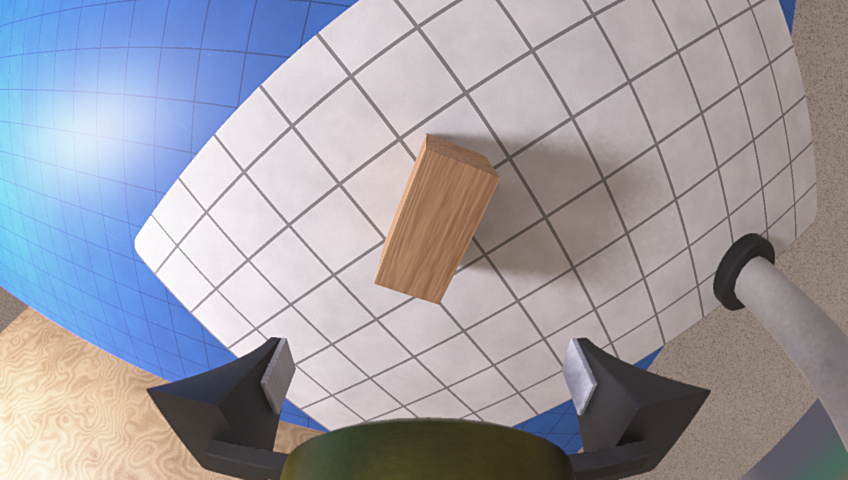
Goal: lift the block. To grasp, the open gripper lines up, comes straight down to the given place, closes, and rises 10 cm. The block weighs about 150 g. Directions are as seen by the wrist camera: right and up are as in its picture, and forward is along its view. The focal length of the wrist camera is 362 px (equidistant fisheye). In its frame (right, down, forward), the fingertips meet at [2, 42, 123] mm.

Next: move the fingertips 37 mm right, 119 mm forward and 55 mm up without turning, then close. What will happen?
A finger hits the block on the way in.

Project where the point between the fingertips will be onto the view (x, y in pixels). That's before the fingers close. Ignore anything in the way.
[480, 221]

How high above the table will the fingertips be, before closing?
33 mm
